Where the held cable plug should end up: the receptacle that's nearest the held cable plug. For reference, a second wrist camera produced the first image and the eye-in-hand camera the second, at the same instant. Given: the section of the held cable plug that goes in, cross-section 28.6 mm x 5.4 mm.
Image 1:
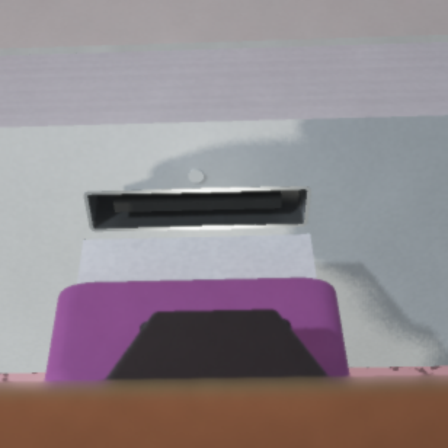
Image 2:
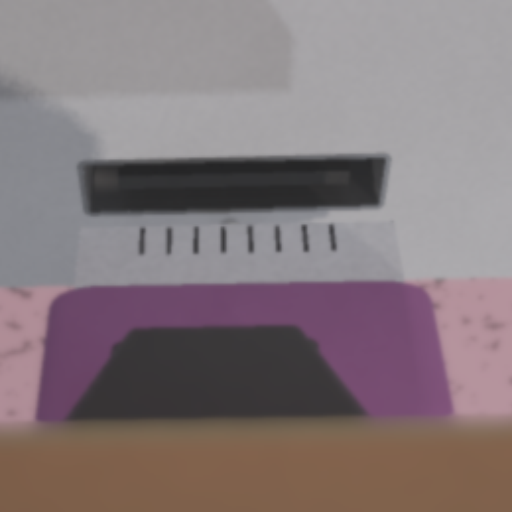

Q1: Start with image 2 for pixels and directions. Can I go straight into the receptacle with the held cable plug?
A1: Yes. It's lined up and straight, so push it straight in.

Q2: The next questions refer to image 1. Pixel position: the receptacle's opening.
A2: x=197, y=209

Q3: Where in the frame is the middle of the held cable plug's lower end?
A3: x=196, y=251

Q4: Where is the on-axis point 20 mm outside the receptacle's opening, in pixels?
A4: x=197, y=320

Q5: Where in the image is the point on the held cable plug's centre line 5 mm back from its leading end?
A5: x=196, y=279

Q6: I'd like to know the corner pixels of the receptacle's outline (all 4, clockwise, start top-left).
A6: x=87, y=194, x=307, y=189, x=303, y=223, x=93, y=228

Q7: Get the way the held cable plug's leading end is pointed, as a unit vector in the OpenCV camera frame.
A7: [0.00, -0.77, 0.64]

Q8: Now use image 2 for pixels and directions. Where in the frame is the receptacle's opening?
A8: x=233, y=185

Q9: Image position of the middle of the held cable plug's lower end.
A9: x=236, y=244

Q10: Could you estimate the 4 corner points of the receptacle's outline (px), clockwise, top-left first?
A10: x=82, y=164, x=386, y=157, x=379, y=205, x=88, y=212

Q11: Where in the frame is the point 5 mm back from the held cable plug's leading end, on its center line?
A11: x=237, y=282

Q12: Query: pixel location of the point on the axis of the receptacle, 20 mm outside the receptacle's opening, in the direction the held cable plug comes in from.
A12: x=239, y=337

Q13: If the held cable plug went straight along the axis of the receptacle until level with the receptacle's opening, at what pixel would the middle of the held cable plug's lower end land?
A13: x=234, y=186

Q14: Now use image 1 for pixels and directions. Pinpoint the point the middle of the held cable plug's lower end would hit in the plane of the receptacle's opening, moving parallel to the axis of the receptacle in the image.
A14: x=197, y=209
